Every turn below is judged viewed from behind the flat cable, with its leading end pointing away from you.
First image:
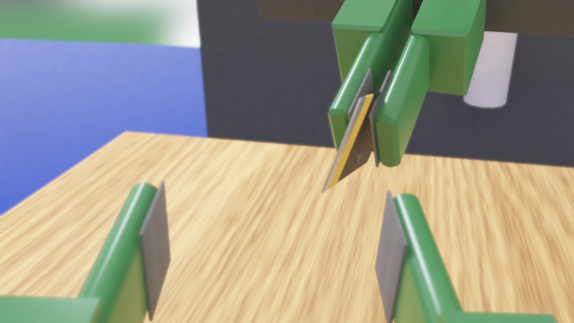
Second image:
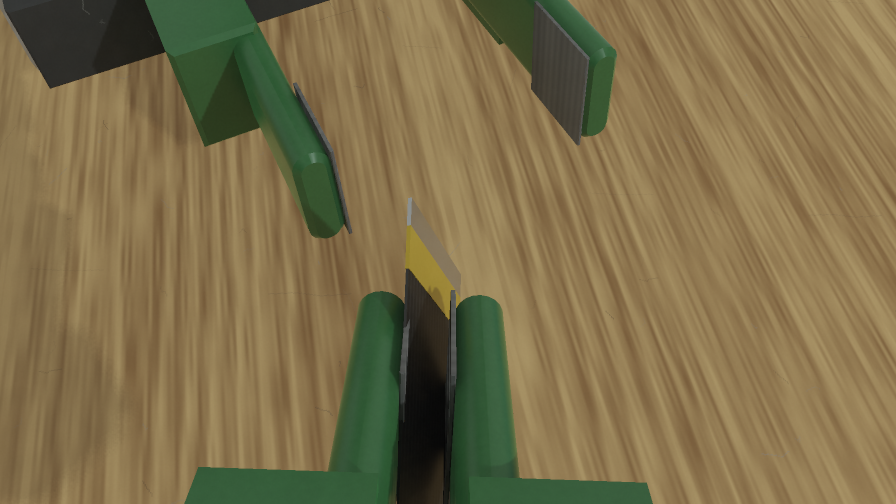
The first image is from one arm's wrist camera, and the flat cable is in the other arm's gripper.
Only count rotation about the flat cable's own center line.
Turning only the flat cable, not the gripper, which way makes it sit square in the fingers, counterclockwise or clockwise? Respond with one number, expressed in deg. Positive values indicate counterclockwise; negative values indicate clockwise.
-17
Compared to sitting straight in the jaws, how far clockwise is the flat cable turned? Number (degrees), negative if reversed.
-17
